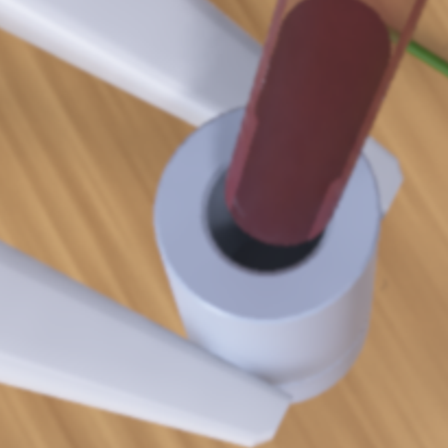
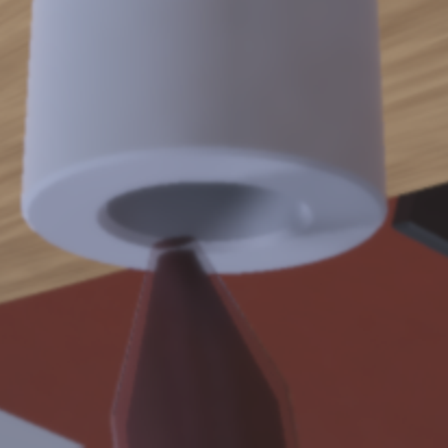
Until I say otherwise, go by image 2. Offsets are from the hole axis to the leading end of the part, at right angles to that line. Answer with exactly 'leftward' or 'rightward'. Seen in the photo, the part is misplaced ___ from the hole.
leftward
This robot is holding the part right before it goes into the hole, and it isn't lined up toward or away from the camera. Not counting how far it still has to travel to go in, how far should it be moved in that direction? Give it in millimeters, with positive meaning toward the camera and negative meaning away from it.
+1.2 mm
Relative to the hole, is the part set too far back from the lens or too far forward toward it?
Too far back from the lens, 1.2 mm.
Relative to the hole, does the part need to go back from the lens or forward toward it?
Forward toward the lens, 1.2 mm.
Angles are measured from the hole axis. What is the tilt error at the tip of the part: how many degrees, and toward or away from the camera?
4.9° toward the camera
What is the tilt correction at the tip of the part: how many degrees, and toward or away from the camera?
4.9° away from the camera
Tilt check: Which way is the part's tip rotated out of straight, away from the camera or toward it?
The tip is rotated 4.9° toward the camera.
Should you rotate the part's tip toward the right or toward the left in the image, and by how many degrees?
Toward the right, 9.9°
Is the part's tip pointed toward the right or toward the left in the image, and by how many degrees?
Toward the left, 9.9°
